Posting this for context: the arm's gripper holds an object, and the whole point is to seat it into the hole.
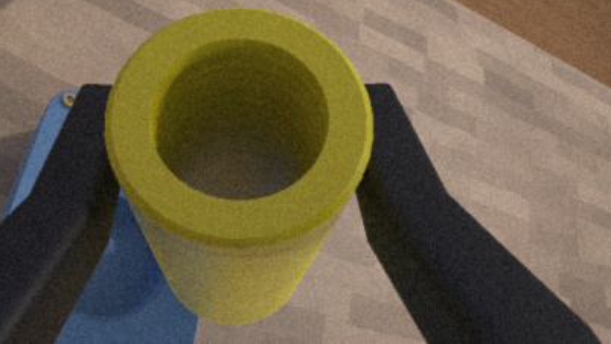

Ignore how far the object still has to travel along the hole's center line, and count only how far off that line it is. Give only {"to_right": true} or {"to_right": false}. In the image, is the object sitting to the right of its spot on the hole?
{"to_right": true}

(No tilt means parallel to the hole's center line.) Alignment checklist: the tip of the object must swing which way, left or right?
left

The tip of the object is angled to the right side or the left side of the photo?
It is angled to the right side.

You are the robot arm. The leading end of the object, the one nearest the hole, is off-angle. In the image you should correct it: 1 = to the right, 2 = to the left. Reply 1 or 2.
2

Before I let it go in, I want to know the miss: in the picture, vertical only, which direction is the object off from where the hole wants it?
Down
